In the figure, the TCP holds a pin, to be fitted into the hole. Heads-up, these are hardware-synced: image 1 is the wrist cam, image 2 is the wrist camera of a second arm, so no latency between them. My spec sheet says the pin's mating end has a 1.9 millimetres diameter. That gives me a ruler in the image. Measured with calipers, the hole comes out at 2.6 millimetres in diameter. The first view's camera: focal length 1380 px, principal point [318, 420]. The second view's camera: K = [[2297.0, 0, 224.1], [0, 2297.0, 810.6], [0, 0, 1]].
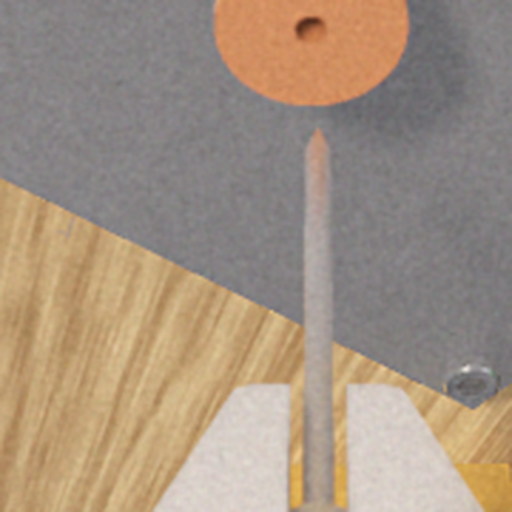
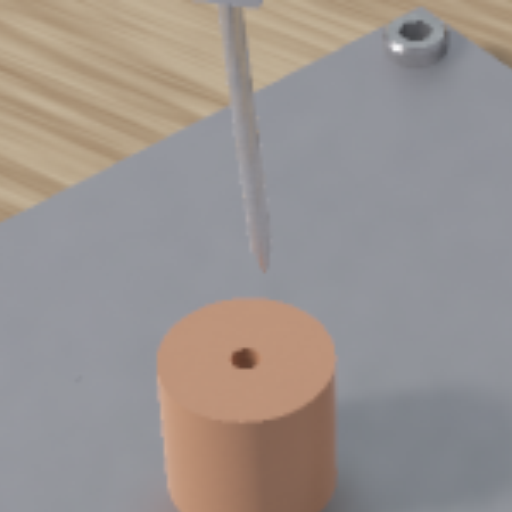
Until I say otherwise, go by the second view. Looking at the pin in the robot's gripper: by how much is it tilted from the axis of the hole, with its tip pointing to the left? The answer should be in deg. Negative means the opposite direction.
-3.9
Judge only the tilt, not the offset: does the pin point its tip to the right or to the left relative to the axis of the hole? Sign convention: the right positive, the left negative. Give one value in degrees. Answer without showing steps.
3.9
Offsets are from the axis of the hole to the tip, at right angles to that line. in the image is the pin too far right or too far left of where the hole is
too far right
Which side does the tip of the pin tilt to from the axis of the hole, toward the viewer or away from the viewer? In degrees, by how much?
1.3° toward
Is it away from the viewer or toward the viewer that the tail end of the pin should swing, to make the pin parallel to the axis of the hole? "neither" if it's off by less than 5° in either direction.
neither
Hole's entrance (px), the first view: [311, 30]
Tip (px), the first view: [318, 128]
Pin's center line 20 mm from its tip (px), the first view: [318, 314]
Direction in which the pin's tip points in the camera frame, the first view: [0.00, -0.75, 0.66]
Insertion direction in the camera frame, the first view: [0.00, -0.80, 0.60]
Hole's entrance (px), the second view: [245, 358]
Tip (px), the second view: [264, 271]
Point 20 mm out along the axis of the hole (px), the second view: [235, 167]
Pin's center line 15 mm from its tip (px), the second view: [244, 117]
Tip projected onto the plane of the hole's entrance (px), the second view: [268, 357]
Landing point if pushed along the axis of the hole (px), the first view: [318, 49]
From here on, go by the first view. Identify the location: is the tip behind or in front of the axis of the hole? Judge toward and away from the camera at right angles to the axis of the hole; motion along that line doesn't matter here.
Behind
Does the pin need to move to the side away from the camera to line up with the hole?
No
